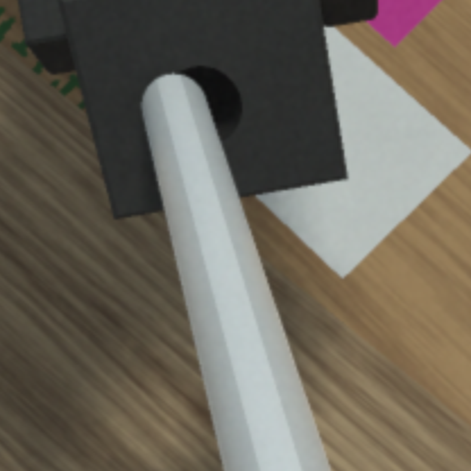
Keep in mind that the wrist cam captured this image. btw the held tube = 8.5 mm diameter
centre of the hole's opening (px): (202, 106)
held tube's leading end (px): (174, 107)
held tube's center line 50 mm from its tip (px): (215, 252)
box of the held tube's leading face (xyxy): [142, 74, 206, 139]
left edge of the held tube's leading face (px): (141, 105)
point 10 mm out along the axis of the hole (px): (201, 131)
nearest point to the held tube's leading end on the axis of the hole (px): (202, 109)
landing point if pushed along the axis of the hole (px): (174, 104)

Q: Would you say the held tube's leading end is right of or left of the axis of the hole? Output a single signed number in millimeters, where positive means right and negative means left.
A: -3.7

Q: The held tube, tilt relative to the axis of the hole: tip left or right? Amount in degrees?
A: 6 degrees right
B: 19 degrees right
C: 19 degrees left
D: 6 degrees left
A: D

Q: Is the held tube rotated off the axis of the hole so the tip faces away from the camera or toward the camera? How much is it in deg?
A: away, 1 degree
